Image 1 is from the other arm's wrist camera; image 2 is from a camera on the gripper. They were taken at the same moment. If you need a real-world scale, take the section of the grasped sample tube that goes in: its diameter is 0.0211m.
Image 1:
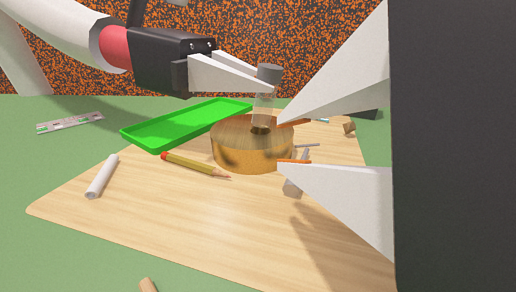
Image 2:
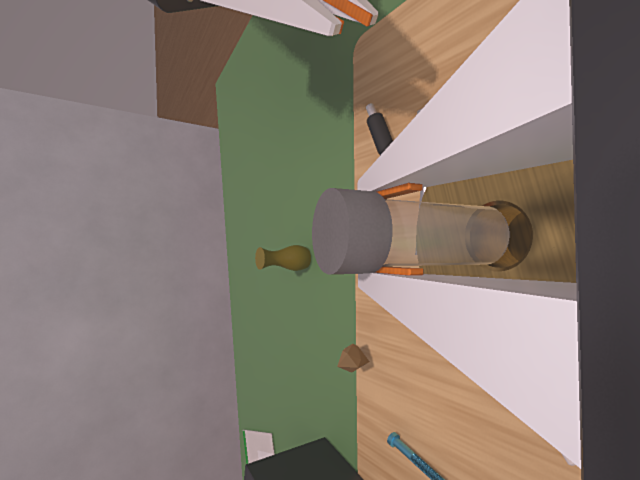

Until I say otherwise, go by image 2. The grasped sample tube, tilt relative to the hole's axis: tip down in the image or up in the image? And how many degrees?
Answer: Up, 0.5°

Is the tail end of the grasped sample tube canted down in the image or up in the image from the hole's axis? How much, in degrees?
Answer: Down, 0.5°

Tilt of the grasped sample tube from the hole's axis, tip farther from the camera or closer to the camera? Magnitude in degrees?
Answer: Closer, 9.9°
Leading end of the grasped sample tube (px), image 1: (260, 124)
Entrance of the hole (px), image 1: (260, 129)
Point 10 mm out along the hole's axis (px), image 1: (260, 121)
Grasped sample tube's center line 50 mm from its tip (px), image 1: (268, 80)
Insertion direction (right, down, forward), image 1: [0.01, 0.86, 0.51]
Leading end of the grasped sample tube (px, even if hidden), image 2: (485, 235)
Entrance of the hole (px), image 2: (496, 236)
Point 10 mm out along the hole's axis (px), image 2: (480, 235)
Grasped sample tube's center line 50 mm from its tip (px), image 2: (367, 232)
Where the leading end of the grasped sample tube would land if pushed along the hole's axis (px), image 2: (496, 236)
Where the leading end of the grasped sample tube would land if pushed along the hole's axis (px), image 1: (260, 129)
